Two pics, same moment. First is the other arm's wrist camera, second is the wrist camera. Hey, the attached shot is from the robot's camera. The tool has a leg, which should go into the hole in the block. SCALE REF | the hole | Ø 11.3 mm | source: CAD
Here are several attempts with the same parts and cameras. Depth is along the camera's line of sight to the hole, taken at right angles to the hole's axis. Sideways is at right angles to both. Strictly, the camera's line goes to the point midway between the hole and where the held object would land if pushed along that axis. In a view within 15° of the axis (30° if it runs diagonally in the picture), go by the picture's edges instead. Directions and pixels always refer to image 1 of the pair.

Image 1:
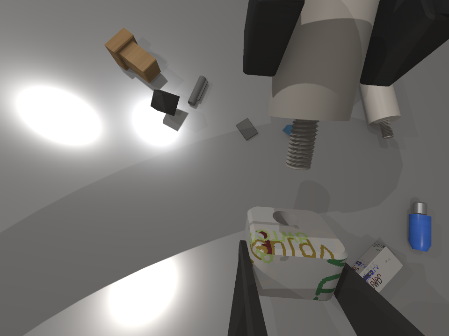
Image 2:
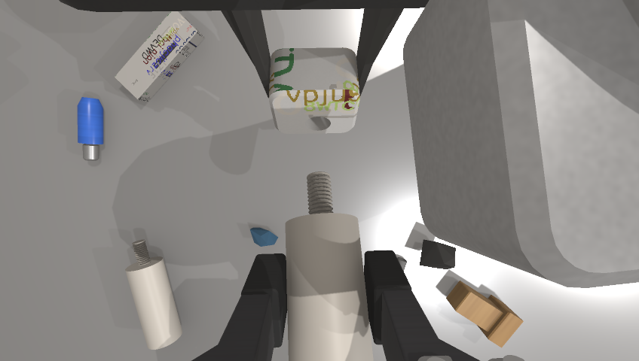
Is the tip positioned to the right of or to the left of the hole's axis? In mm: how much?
Right, 0.3 mm
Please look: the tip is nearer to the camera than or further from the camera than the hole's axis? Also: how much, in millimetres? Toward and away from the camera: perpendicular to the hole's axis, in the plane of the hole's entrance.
Further, 0.2 mm
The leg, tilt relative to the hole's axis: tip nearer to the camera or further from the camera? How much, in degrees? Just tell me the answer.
0°
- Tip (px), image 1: (297, 166)
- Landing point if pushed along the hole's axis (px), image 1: (286, 217)
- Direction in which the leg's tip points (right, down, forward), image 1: [-0.04, 0.94, 0.33]

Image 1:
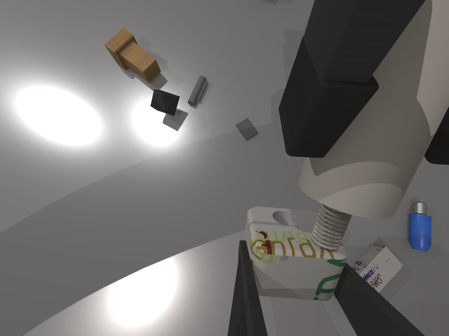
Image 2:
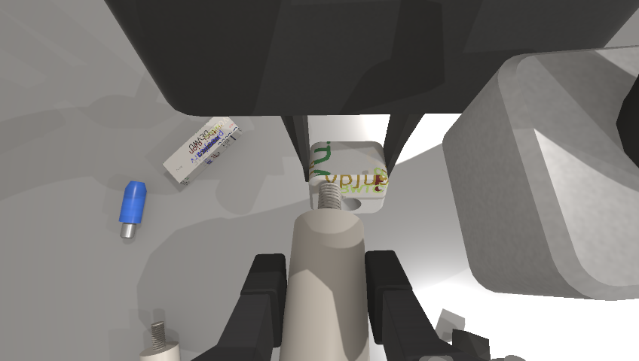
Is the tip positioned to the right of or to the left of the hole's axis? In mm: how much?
Right, 16.2 mm
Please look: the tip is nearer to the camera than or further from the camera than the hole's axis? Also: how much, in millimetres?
Nearer, 9.6 mm
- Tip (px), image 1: (324, 240)
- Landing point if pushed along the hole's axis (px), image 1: (323, 245)
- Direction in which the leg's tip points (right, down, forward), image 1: [-0.12, 0.93, 0.35]

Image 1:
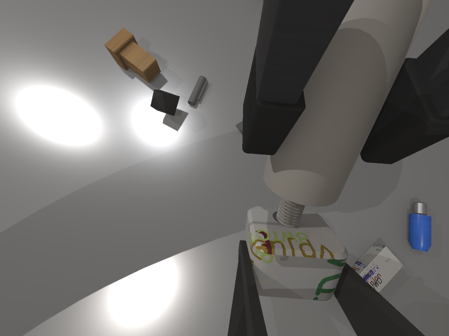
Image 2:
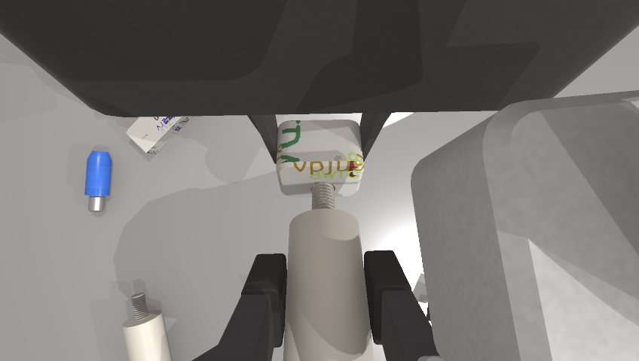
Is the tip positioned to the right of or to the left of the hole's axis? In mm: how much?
Right, 1.0 mm
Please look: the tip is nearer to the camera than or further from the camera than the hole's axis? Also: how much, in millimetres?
Nearer, 2.0 mm
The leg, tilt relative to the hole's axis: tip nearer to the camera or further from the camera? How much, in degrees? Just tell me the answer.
Further, 9°
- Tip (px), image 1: (287, 219)
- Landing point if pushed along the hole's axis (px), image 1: (286, 220)
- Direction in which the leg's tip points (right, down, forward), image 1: [-0.08, 0.86, 0.50]

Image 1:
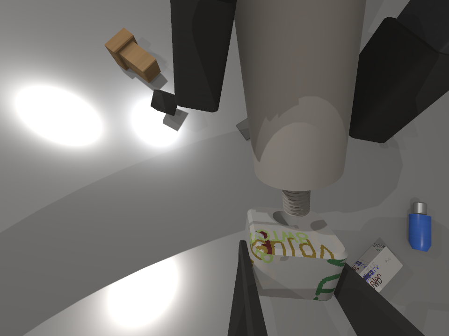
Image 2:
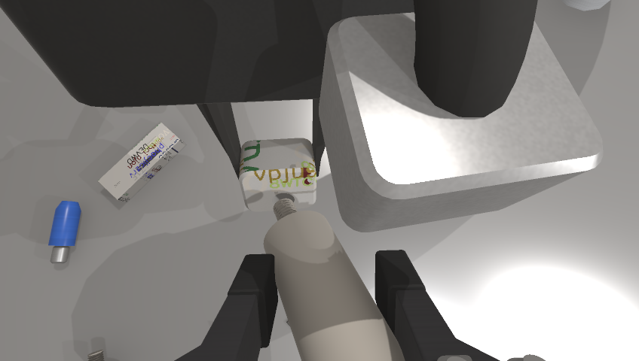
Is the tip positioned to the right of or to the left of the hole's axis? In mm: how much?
Right, 3.4 mm
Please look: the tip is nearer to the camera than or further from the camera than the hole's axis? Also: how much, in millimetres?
Nearer, 8.3 mm
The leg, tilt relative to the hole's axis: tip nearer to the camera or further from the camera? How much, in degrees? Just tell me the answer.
Further, 15°
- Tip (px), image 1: (296, 208)
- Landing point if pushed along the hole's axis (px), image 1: (290, 230)
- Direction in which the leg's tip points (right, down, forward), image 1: [0.19, 0.85, 0.48]

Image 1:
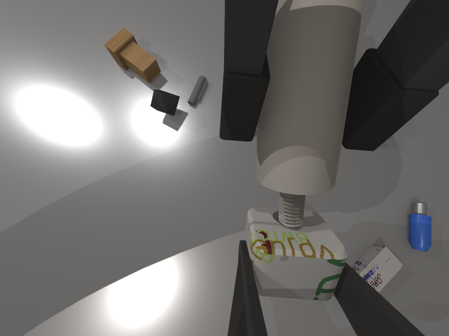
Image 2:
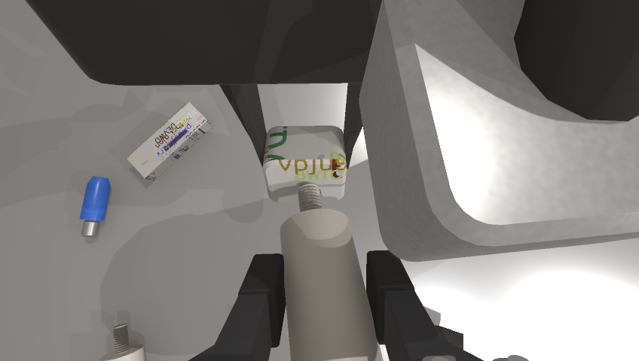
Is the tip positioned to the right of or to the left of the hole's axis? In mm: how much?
Right, 2.3 mm
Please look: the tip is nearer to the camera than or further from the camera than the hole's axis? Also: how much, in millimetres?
Nearer, 5.3 mm
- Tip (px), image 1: (290, 220)
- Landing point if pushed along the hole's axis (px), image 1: (289, 225)
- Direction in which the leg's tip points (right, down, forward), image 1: [0.06, 0.94, 0.34]
